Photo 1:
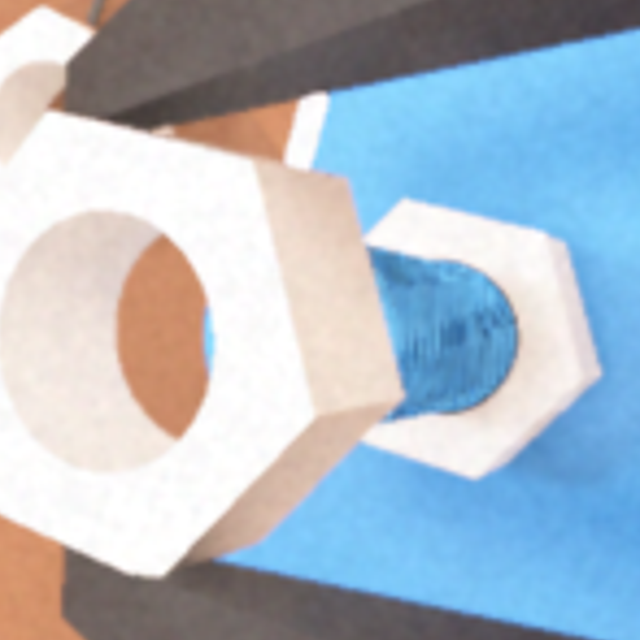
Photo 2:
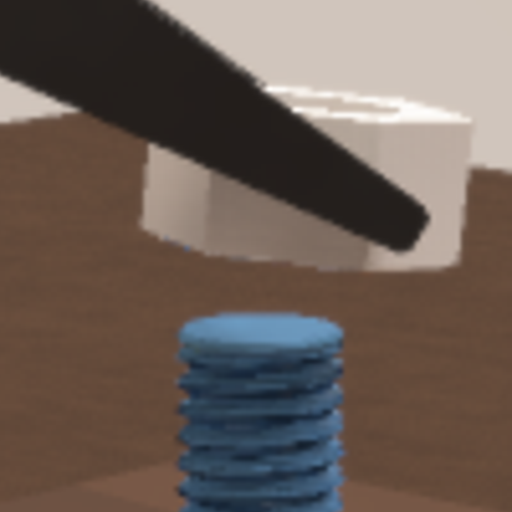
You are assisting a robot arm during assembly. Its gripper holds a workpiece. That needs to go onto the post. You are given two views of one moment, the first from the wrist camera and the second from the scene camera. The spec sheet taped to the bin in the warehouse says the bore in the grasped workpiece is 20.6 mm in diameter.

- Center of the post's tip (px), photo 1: [296, 335]
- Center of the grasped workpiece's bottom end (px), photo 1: [211, 333]
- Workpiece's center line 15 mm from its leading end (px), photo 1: [114, 340]
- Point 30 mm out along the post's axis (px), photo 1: [149, 334]
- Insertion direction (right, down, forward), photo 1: [0.44, 0.04, 0.90]
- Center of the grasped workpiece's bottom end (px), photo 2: [298, 248]
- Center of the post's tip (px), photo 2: [260, 328]
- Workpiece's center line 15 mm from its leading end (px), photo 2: [311, 119]
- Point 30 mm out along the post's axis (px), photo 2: [261, 71]
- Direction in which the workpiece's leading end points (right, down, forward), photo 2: [-0.10, 0.98, 0.16]
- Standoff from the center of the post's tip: 9 mm
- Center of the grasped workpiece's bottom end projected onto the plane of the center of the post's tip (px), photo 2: [298, 327]
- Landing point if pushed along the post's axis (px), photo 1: [252, 334]
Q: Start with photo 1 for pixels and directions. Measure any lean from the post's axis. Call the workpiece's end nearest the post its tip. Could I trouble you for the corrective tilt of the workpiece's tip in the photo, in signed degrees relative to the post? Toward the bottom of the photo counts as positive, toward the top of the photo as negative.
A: +2°
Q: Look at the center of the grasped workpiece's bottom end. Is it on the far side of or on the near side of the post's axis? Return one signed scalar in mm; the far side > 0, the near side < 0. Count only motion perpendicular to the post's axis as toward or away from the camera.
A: 4
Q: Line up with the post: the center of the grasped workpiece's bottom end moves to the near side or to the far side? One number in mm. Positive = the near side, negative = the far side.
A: 4
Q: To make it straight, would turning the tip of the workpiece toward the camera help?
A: No
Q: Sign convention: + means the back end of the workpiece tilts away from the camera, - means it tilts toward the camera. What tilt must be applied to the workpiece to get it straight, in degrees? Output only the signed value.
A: -6
